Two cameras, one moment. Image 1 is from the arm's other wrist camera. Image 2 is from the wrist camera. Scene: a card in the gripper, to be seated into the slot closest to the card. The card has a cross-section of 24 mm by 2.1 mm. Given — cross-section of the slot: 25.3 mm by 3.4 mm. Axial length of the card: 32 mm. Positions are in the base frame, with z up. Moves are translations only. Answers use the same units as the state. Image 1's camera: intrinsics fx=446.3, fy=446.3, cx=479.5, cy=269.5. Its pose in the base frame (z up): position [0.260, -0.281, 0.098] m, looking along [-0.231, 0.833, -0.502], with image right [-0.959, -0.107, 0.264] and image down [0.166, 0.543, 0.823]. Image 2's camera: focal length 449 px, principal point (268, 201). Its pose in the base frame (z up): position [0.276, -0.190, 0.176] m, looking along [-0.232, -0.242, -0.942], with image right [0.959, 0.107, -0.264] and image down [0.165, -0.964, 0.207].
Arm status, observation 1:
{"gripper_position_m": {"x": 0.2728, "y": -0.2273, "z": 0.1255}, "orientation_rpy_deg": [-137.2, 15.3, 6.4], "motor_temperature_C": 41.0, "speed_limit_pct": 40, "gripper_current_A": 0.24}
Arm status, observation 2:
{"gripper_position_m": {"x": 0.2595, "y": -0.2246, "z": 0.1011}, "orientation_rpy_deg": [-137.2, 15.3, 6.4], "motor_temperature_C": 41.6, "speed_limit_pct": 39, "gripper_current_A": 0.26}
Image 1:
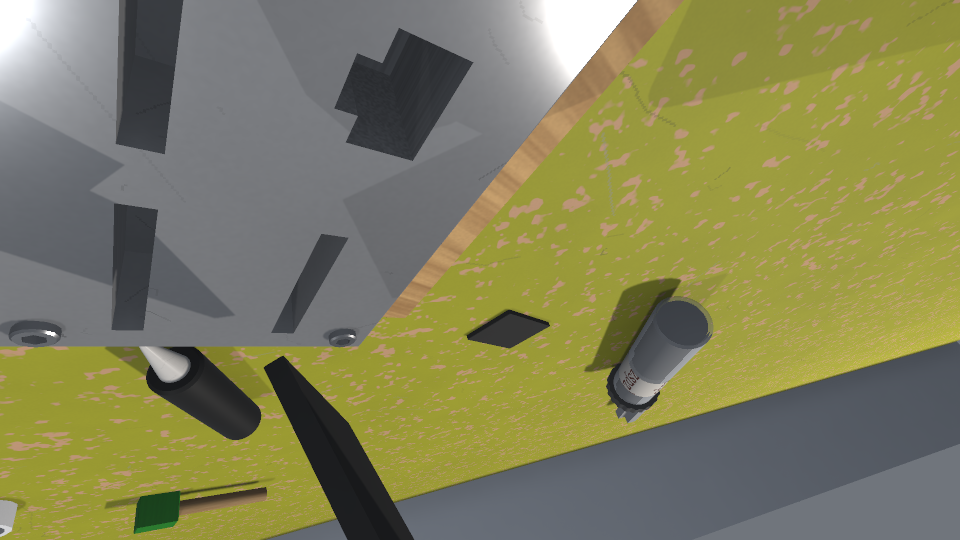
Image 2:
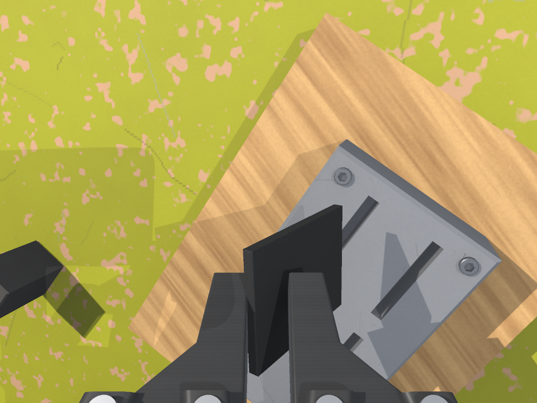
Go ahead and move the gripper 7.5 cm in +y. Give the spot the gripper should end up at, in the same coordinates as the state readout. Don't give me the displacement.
{"x": 0.2595, "y": -0.1496, "z": 0.1011}
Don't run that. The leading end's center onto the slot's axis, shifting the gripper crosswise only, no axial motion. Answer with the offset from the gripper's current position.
{"x": -0.0001, "y": -0.0003, "z": 0.0000}
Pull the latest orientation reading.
[-137.2, 15.3, 6.4]
